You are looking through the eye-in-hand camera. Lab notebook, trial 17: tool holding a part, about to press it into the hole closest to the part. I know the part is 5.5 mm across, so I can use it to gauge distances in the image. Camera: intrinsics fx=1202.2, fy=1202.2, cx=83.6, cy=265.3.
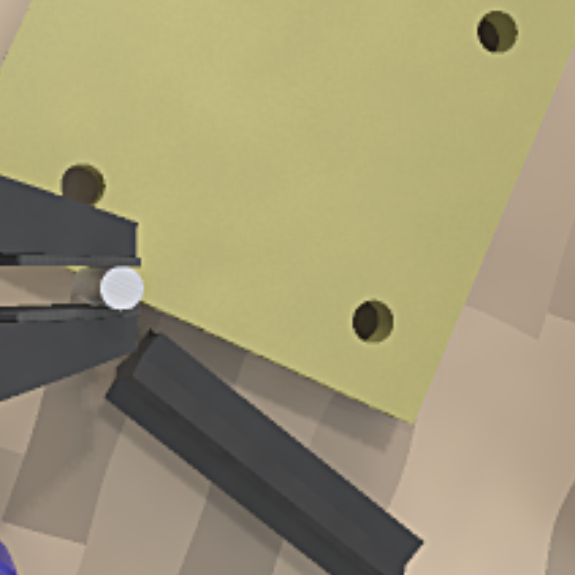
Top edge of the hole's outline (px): (82, 163)
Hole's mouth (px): (82, 186)
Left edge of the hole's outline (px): (60, 185)
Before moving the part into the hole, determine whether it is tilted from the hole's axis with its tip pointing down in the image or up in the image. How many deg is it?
0.1 degrees up
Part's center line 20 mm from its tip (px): (106, 286)
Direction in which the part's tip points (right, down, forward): [-0.11, 0.00, 0.99]
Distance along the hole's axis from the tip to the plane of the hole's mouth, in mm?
Can't tell exactly from nearly end-on: roughly 2 to 22 mm. A side view would settle it.
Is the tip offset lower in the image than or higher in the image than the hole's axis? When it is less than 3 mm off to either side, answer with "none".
Lower
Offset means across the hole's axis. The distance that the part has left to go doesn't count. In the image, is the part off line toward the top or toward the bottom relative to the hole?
Toward the bottom
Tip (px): (89, 284)
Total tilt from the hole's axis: 2.1 degrees
